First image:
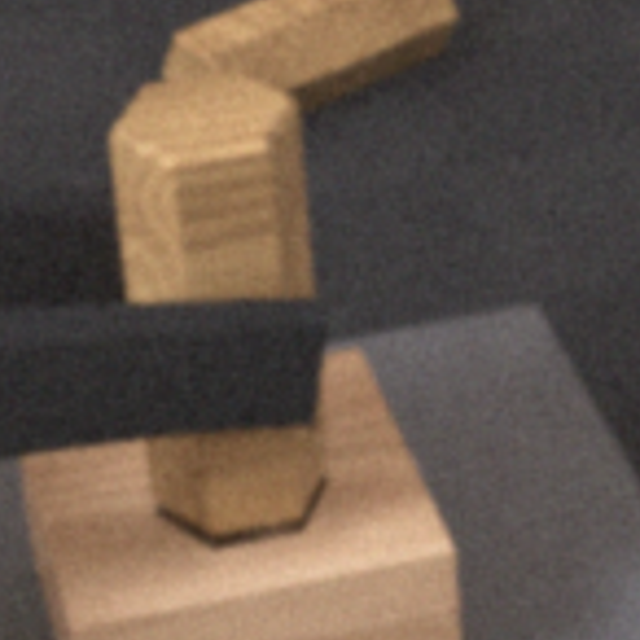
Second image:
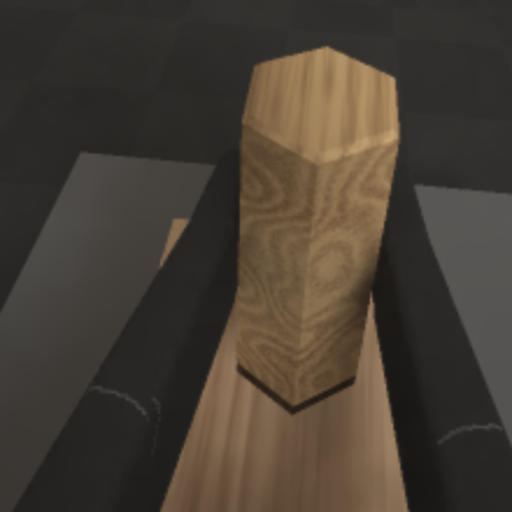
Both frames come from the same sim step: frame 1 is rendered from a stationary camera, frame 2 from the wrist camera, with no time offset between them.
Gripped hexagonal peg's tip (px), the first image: (240, 485)
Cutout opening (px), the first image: (241, 495)
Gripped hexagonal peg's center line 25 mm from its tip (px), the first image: (227, 358)
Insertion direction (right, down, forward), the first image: [0.09, 0.87, 0.48]
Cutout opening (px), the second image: (298, 342)
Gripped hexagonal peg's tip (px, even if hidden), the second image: (298, 337)
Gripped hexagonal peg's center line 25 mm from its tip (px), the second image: (306, 264)
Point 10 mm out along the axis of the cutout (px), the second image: (300, 315)
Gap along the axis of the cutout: 2 mm
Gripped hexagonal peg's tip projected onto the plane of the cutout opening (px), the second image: (298, 342)
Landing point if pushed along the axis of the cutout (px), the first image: (241, 495)
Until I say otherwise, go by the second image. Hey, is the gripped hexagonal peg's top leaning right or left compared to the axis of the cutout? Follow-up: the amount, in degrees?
0.2° right
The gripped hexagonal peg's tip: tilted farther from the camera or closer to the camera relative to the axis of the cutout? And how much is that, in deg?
0.2° closer
